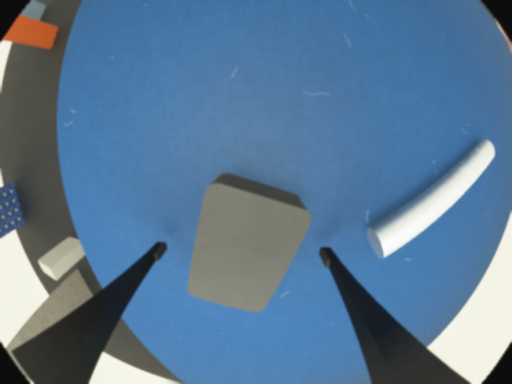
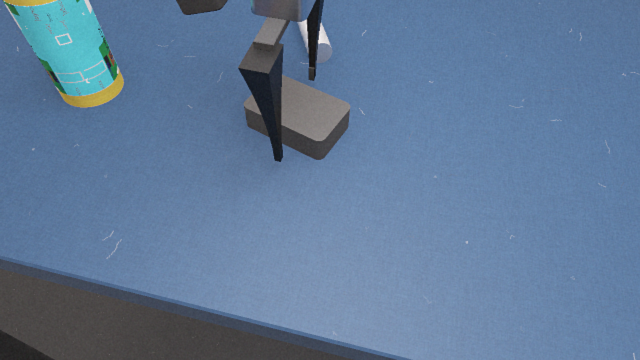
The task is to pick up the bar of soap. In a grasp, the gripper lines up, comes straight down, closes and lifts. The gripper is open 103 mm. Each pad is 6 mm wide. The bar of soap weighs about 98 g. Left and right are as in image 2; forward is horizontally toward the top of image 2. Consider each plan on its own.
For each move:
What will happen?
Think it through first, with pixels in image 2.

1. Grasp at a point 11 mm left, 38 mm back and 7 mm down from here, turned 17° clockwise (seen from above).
Open fingertips: [248, 190] and [314, 116]
Their height above the table: 6 mm
Way in: a finger hits the bar of soap at [312, 100].
Answer: A finger hits the bar of soap on the way in.

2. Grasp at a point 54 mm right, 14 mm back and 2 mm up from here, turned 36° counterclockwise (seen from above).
Open fingertips: [333, 90] and [380, 167]
Their height above the table: 14 mm
Way in: clear.
The fingers overlap it by 11 mm from their tips.
They only catch its edge, so the first finger pushes it aside.
Answer: A finger catches its edge, and pushes it aside.
